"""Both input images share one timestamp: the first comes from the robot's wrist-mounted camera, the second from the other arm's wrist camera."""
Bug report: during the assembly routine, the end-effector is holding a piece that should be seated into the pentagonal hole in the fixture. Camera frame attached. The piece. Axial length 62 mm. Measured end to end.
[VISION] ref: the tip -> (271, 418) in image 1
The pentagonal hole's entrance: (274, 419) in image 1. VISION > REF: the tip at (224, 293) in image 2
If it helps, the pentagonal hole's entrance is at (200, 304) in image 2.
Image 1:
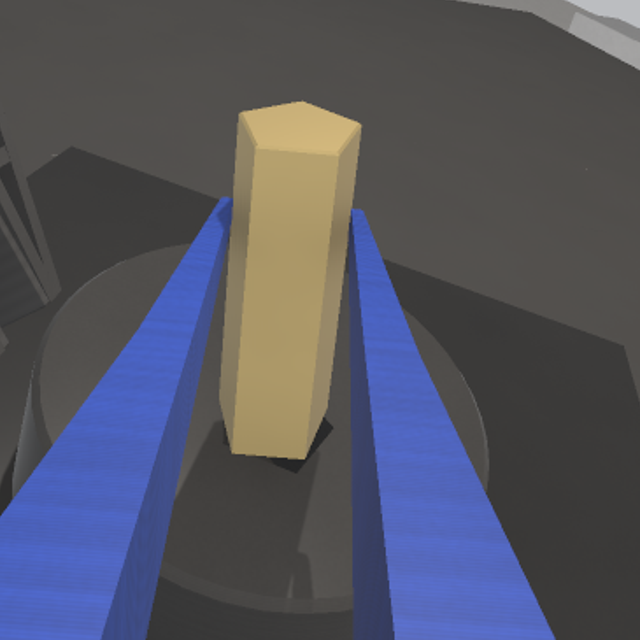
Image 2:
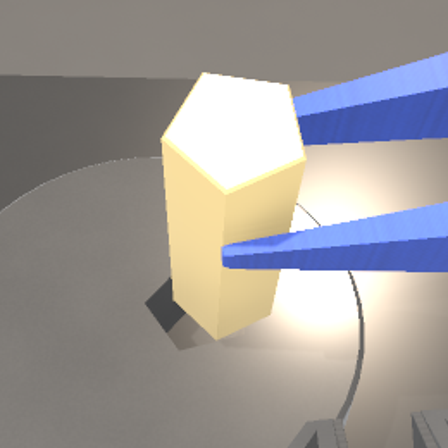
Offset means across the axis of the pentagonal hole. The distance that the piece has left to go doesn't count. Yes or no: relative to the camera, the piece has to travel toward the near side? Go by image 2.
No
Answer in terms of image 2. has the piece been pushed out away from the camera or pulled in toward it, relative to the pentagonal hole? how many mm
pulled in toward the camera, 1 mm
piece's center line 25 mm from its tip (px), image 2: (228, 242)
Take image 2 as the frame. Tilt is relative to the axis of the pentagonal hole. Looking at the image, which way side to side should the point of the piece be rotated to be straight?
Right
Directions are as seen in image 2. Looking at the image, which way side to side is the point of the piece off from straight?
Left
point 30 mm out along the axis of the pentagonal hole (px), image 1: (311, 297)
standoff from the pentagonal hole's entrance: 5 mm
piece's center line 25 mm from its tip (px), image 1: (282, 310)
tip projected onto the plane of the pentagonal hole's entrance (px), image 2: (224, 306)
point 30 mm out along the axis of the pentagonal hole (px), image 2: (194, 223)
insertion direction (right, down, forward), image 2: [0.01, 0.50, 0.86]
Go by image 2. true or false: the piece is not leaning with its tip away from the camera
false
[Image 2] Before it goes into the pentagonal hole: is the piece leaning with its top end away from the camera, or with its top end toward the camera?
toward
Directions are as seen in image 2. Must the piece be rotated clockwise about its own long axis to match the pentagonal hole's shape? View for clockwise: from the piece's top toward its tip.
yes
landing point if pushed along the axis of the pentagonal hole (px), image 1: (265, 439)
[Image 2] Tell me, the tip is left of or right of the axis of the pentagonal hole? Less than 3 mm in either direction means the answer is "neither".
right
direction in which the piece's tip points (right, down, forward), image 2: [-0.03, 0.36, 0.93]
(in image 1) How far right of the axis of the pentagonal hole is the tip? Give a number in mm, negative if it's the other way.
0
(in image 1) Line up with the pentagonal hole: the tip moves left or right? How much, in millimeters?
0 mm
